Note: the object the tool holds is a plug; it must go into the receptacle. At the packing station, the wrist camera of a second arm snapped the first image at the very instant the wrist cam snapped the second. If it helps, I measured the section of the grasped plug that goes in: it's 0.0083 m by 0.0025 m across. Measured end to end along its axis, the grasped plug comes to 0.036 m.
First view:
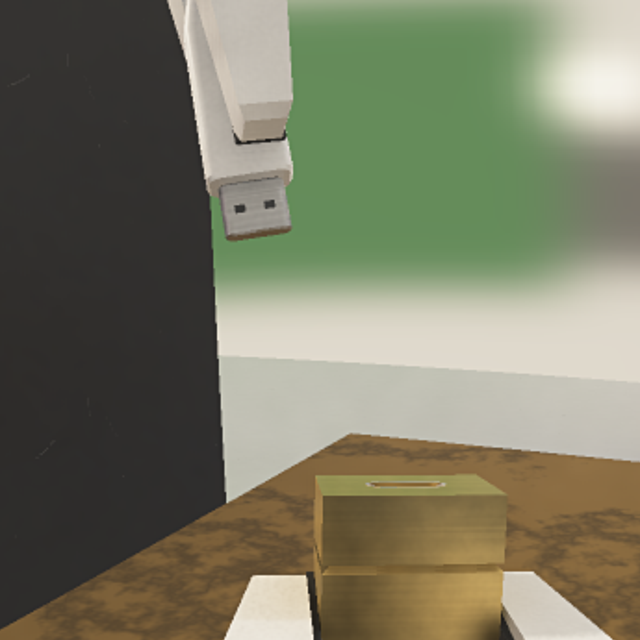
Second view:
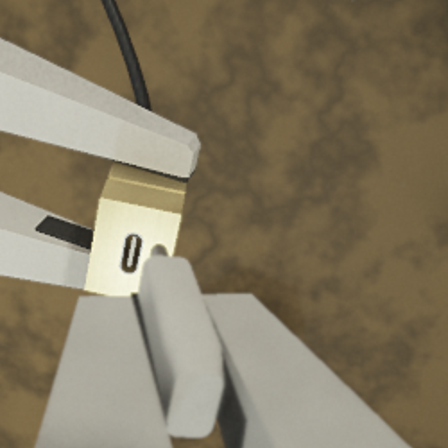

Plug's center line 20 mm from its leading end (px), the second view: (174, 335)

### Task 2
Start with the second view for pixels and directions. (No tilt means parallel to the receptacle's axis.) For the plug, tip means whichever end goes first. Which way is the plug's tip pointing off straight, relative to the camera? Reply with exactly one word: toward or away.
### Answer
away

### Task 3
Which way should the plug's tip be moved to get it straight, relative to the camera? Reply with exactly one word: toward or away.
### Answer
toward
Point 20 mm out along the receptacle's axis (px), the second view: (114, 314)
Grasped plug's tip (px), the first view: (259, 234)

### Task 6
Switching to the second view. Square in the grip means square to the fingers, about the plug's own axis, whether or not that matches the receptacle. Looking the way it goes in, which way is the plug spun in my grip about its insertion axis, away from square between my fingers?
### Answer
Clockwise

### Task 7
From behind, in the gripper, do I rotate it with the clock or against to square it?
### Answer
against

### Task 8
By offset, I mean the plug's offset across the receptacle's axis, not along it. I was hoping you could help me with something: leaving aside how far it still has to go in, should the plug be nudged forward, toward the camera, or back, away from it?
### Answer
back

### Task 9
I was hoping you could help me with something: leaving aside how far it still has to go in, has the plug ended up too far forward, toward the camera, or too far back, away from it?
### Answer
forward
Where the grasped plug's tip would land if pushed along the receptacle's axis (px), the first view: (259, 478)
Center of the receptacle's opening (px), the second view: (131, 253)
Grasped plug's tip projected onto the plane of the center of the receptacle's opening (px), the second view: (175, 178)
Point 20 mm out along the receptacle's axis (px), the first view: (408, 317)
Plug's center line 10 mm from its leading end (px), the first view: (246, 162)

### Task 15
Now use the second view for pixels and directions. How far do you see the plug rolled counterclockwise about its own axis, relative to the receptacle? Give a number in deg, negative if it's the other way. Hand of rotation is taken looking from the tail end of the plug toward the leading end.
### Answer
1.1
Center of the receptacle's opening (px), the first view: (406, 484)
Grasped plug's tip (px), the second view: (155, 268)
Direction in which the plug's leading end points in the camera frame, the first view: [0.16, 0.98, -0.10]
